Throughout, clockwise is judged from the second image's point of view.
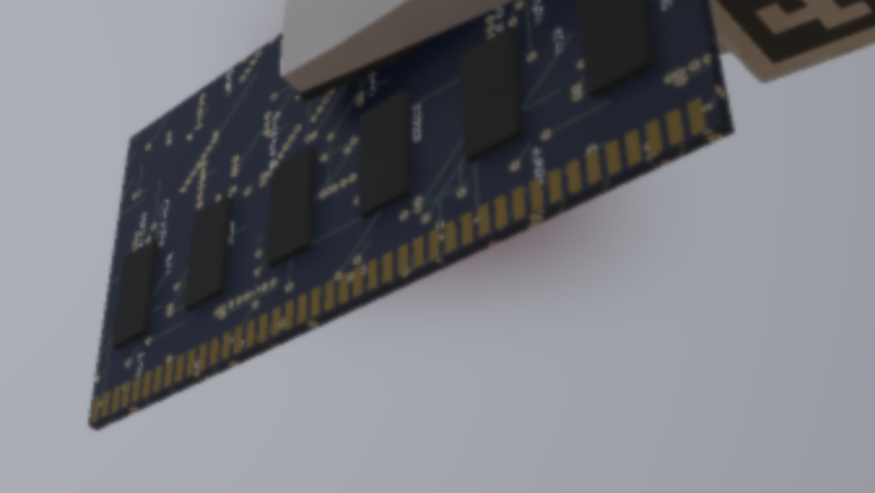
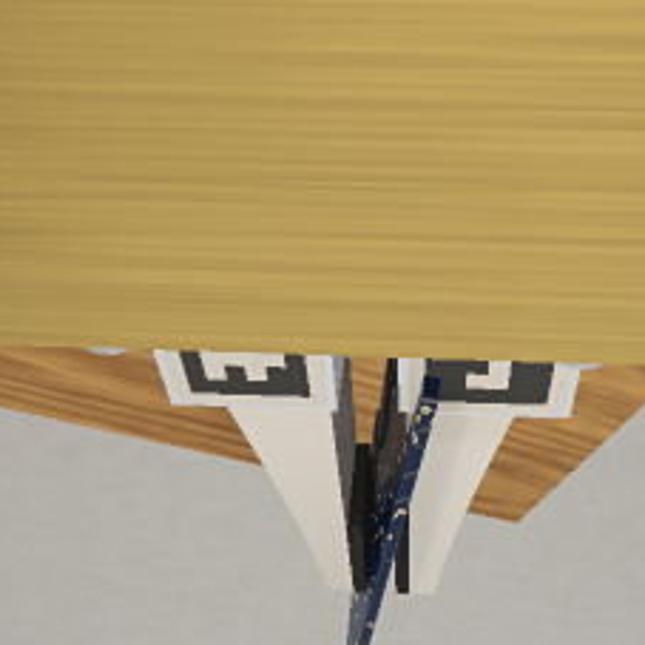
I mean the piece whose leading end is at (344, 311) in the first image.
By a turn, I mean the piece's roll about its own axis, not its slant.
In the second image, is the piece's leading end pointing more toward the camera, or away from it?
away
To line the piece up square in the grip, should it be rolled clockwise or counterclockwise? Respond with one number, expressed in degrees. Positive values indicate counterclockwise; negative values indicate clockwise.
+9.4
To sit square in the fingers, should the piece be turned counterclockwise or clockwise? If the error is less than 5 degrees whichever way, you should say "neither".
counterclockwise
